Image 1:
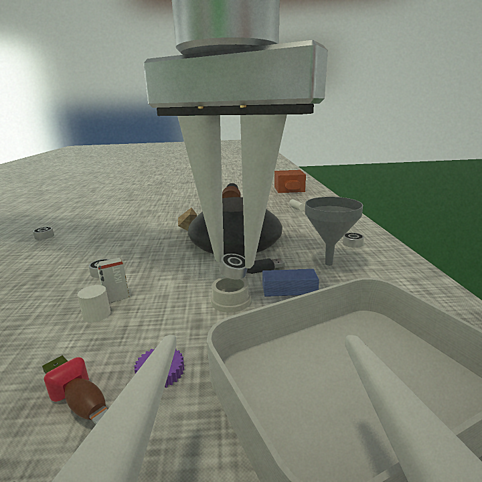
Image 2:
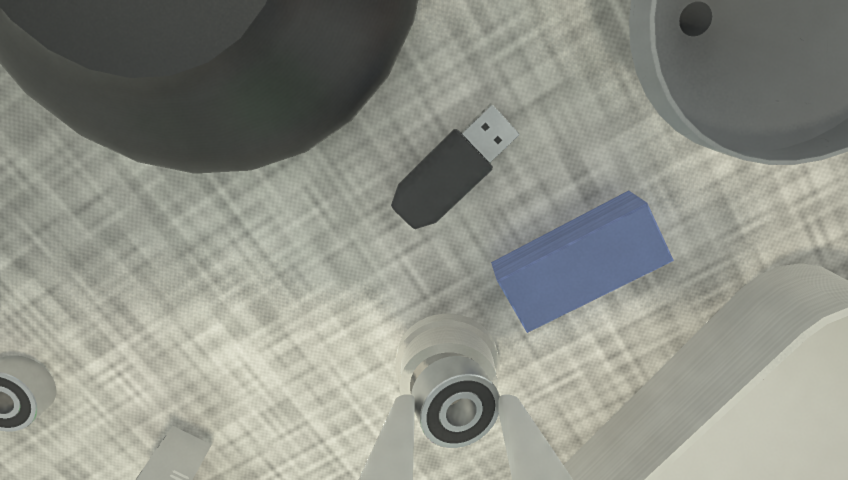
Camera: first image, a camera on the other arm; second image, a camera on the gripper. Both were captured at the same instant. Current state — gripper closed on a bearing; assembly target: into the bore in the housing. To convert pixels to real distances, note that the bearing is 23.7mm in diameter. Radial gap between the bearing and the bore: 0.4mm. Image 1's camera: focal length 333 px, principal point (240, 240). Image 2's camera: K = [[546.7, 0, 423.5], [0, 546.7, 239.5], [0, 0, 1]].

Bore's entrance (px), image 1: (230, 284)
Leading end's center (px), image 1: (232, 271)
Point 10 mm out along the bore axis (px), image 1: (229, 274)
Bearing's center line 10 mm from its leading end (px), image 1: (234, 261)
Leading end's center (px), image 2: (450, 392)
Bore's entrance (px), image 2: (448, 386)
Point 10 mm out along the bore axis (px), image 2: (449, 405)
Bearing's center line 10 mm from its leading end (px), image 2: (461, 411)
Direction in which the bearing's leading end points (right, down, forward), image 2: [-0.26, -0.30, 0.92]
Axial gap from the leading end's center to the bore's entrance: 10.6 mm
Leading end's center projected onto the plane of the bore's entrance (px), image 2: (448, 372)
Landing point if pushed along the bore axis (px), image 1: (233, 281)
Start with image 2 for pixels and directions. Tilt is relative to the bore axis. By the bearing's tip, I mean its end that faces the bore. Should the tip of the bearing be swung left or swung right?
It should be swung right.
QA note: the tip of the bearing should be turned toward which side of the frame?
Right
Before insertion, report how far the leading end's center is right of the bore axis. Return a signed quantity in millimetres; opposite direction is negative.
0.3
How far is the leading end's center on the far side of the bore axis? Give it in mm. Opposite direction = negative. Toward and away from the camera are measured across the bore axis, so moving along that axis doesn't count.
-5.2
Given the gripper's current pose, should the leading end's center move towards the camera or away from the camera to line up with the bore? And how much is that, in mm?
Away, 5.2 mm
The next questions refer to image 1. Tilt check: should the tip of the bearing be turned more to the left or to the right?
right
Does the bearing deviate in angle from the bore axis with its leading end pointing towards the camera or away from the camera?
Away
